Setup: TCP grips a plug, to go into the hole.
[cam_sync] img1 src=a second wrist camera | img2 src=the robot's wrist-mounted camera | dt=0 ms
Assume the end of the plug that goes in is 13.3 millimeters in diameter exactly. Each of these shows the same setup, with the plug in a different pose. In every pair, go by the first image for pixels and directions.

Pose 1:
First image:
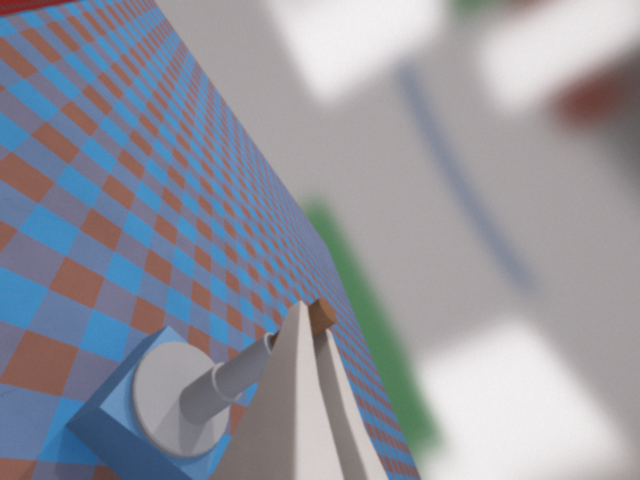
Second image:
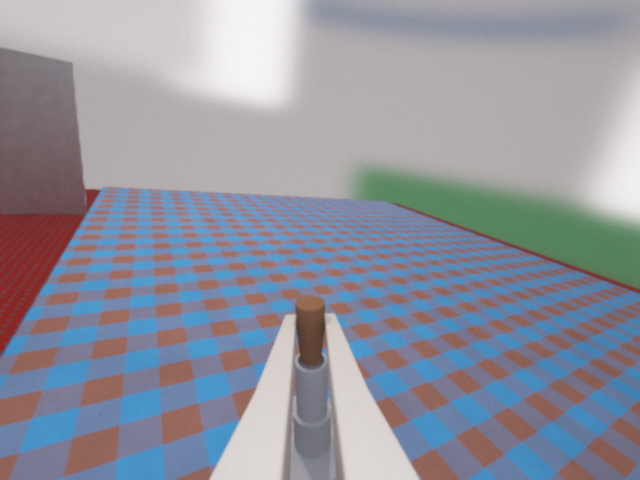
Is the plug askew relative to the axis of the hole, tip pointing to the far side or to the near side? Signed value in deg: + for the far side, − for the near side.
0

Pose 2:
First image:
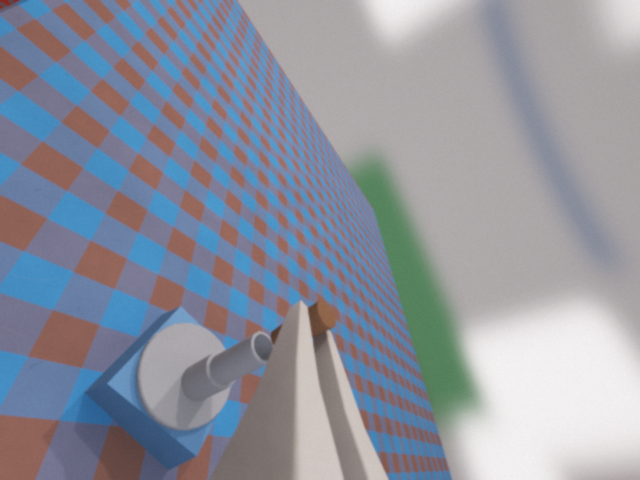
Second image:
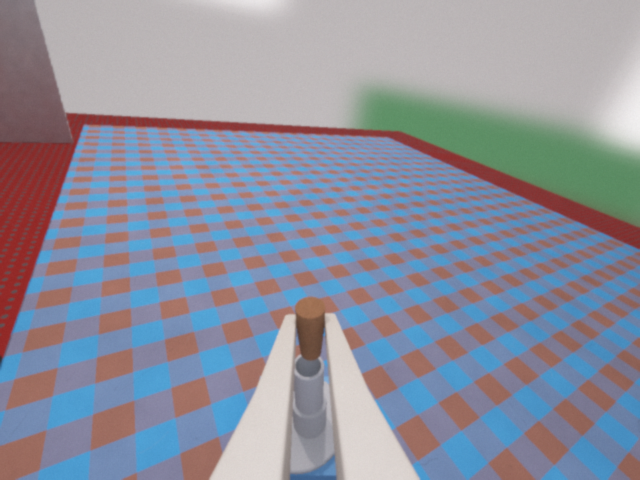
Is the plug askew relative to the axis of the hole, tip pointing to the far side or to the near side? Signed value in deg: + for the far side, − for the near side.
0

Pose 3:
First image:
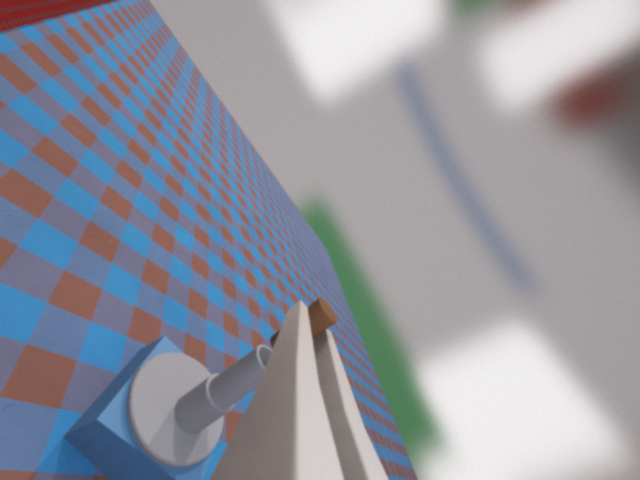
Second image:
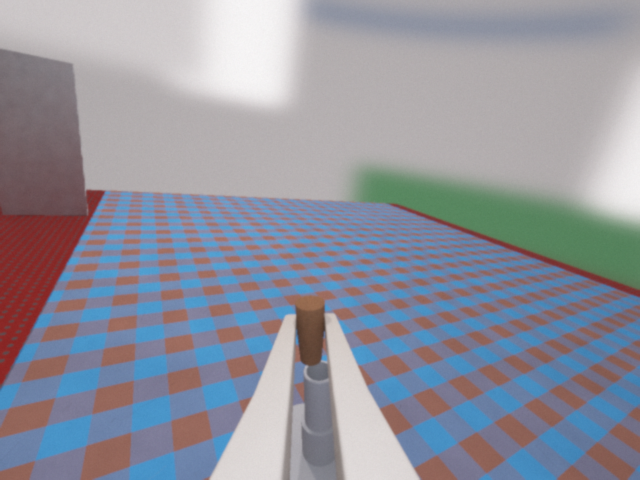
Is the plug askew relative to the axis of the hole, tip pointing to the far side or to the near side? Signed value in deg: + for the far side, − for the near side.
0

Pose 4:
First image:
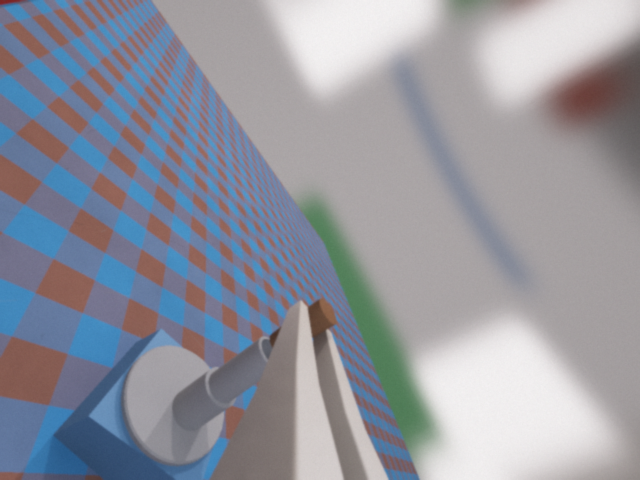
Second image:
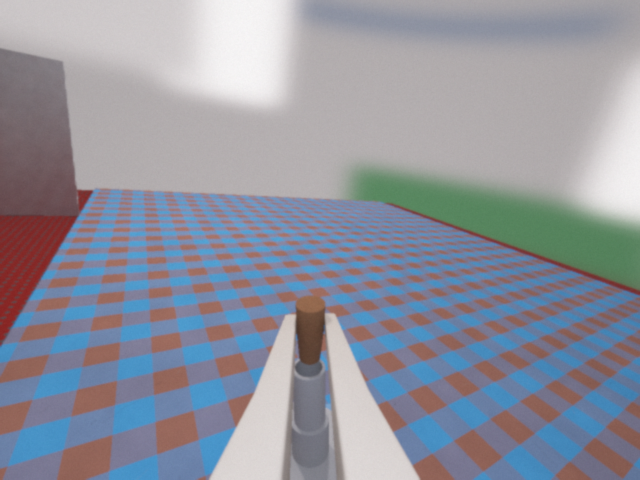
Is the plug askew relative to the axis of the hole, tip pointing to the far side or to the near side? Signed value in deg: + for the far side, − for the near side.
2

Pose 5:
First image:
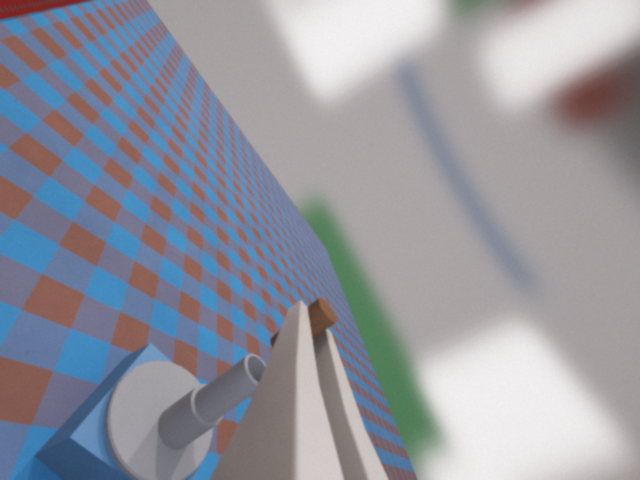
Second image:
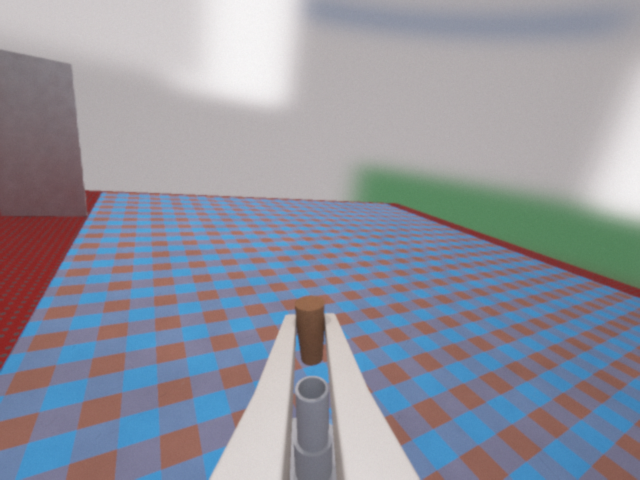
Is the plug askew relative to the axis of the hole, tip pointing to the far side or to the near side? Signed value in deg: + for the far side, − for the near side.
1

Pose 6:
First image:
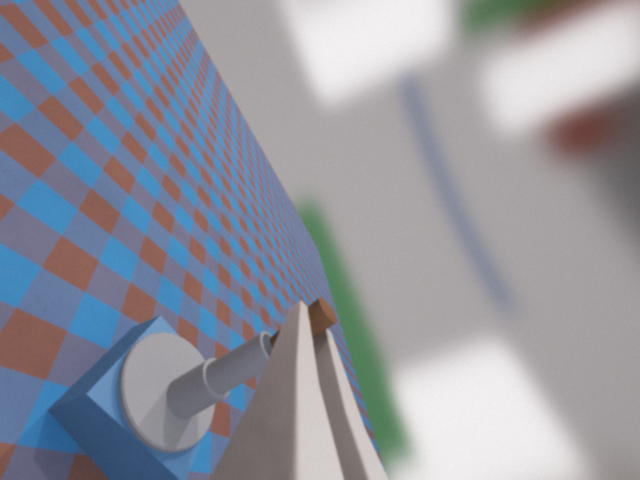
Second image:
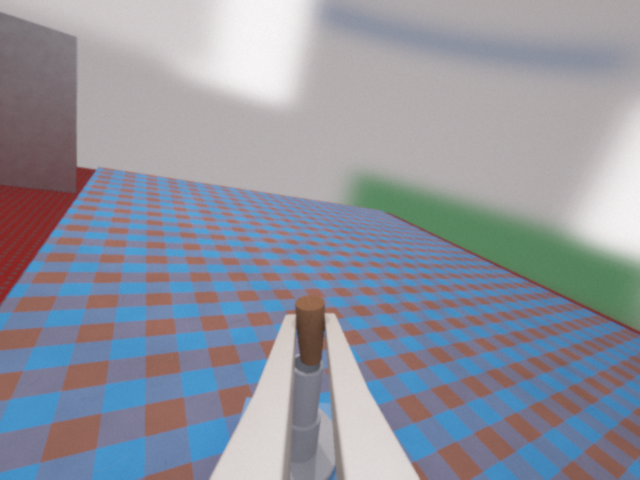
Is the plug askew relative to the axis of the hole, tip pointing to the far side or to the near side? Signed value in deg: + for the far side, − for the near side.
3
